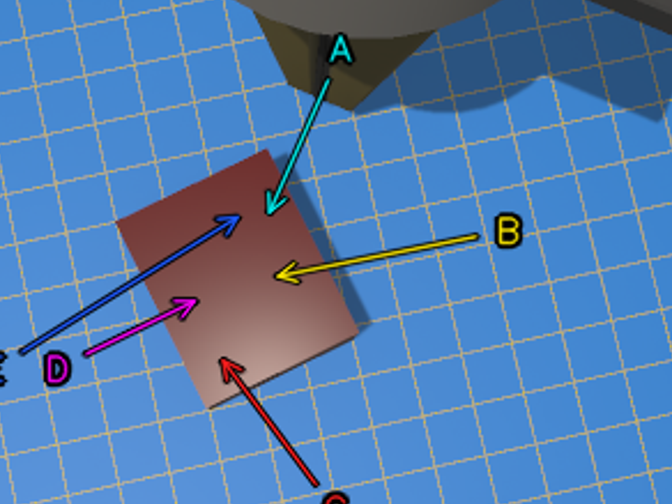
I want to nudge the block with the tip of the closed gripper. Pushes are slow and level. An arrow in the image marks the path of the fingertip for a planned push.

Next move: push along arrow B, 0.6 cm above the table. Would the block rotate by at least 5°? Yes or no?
No
